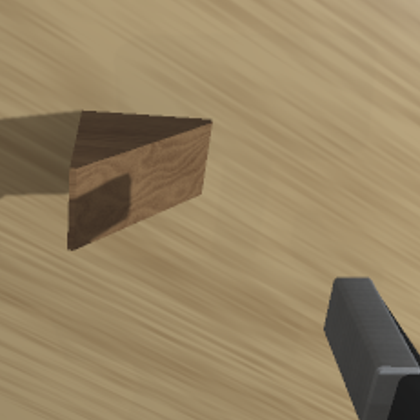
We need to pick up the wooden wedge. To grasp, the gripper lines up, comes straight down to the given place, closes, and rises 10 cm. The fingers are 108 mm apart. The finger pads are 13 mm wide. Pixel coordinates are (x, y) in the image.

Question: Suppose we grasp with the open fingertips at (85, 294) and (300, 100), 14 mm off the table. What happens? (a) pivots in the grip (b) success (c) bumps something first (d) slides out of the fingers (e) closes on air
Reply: d
